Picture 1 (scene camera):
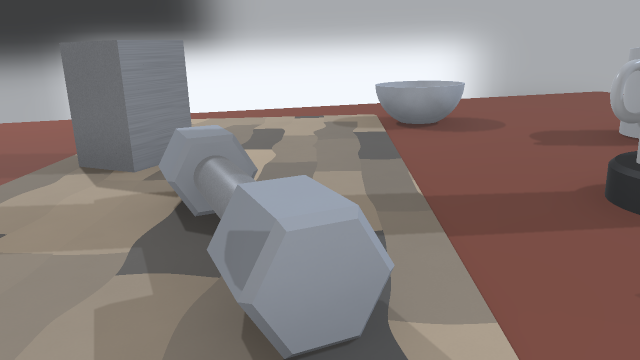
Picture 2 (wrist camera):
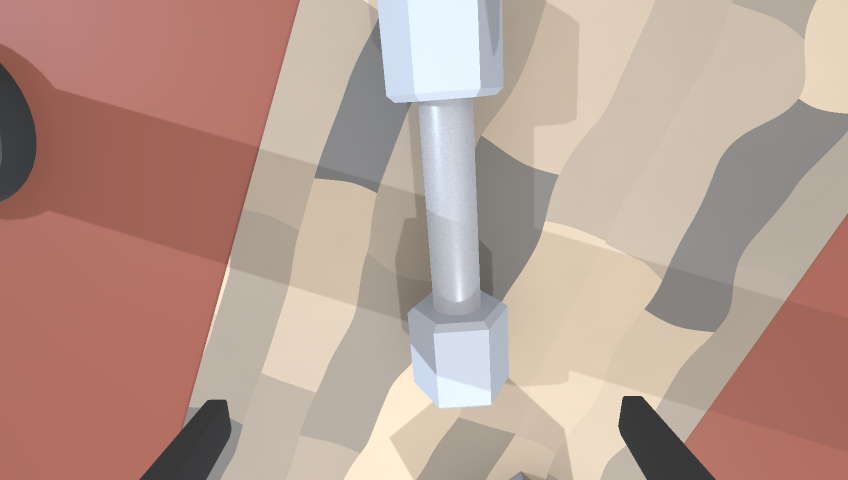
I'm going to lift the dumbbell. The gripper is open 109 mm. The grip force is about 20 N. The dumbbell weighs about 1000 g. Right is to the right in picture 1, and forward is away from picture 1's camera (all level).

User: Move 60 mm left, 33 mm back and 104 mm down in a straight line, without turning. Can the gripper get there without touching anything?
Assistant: No
